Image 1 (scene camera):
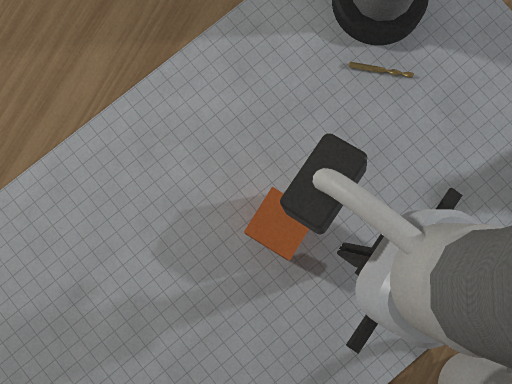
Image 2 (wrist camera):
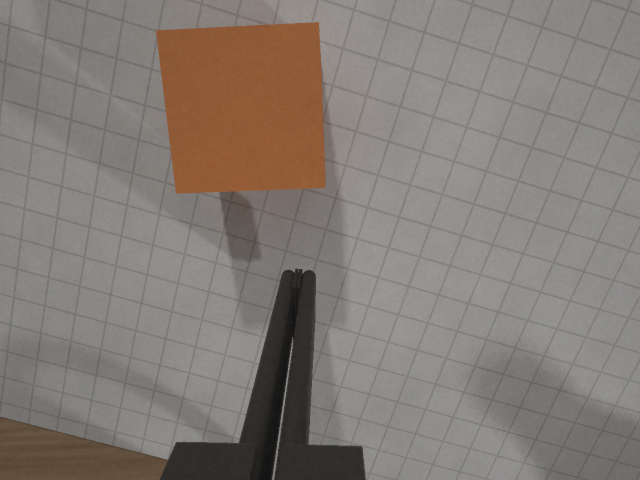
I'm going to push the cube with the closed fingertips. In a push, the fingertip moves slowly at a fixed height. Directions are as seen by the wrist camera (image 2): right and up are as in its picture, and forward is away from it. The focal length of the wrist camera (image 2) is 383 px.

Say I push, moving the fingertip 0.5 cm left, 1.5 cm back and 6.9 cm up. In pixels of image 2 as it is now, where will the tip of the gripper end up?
(281, 108)

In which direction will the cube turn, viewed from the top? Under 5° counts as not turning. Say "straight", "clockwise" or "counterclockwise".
counterclockwise
